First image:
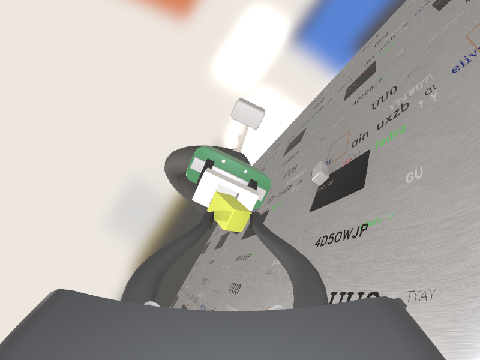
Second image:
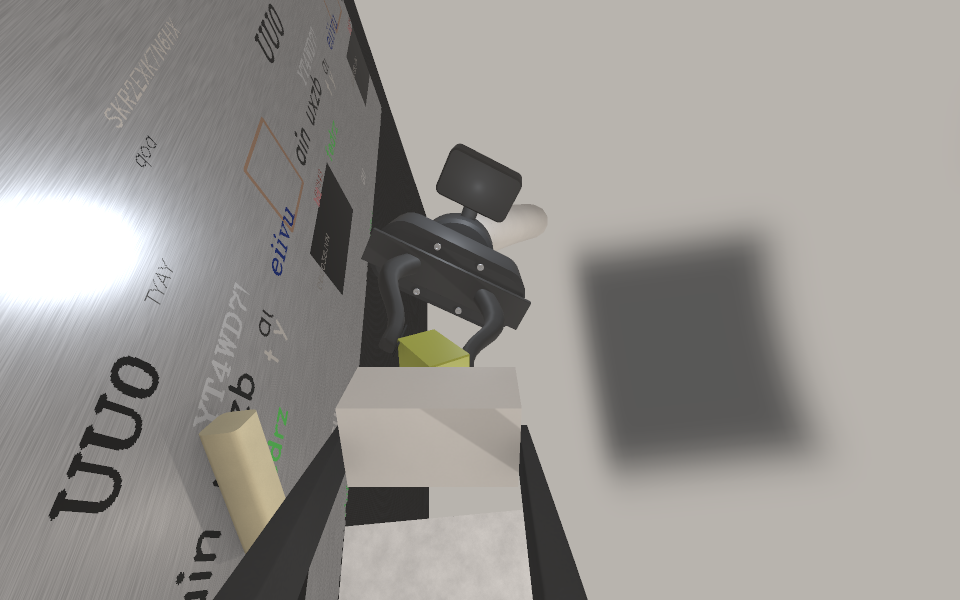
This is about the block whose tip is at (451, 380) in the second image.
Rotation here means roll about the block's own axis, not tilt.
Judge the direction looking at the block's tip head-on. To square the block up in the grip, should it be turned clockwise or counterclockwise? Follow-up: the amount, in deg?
clockwise, 31°
